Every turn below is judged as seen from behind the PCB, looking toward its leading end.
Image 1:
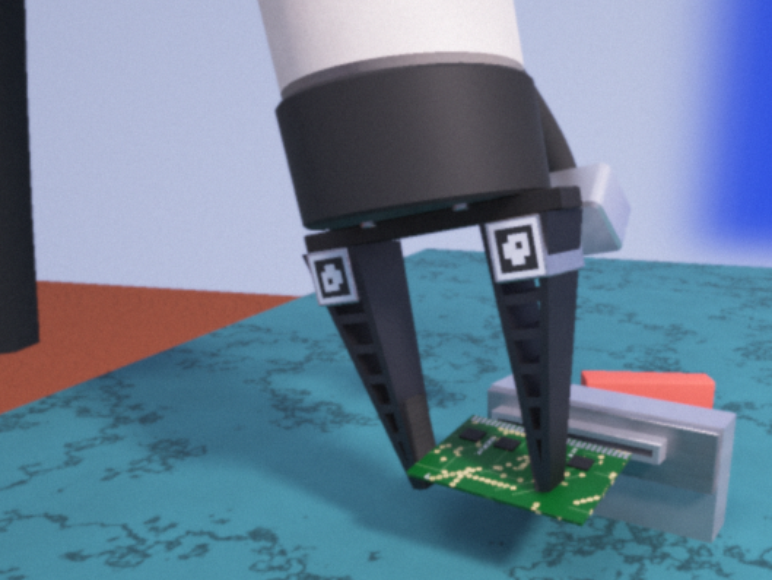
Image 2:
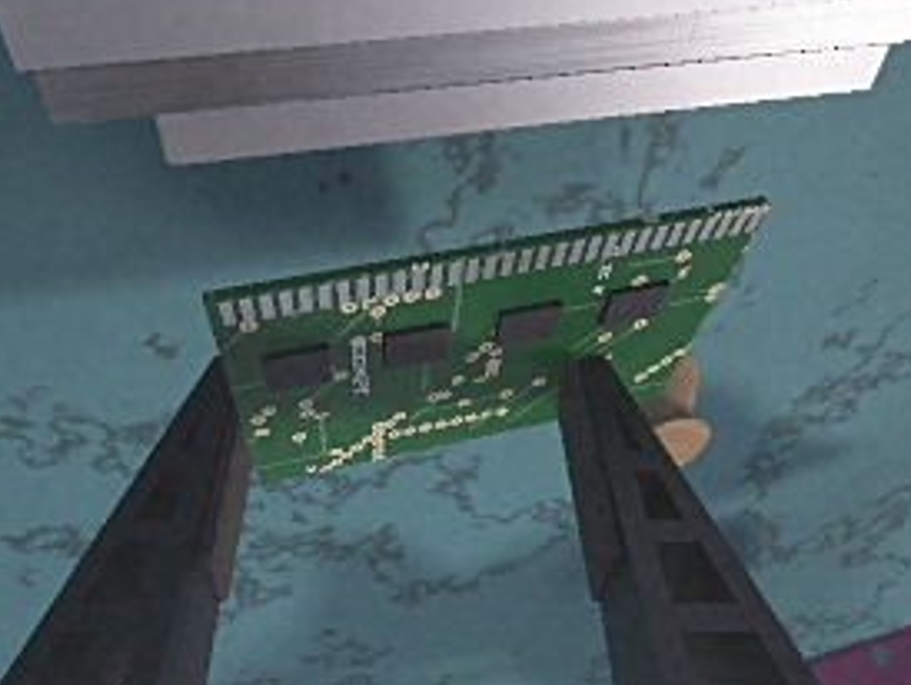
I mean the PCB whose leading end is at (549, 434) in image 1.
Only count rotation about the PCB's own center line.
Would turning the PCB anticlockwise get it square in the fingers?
yes
